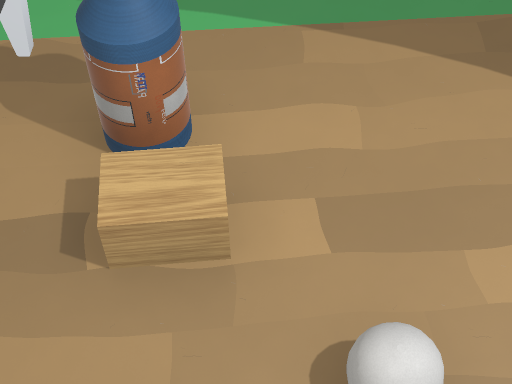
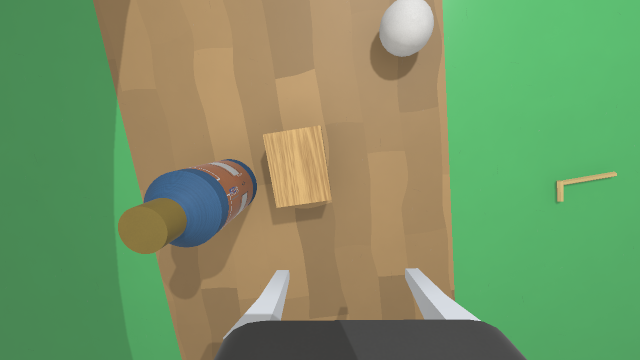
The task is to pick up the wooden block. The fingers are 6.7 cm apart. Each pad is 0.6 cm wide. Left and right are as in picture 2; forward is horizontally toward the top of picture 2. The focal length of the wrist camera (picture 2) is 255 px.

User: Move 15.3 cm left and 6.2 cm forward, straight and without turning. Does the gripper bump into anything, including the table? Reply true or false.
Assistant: true

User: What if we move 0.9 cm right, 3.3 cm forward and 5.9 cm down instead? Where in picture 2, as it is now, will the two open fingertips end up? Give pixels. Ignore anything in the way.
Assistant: (310, 196) and (395, 194)

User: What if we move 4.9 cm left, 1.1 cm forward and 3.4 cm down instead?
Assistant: (226, 232) and (320, 231)
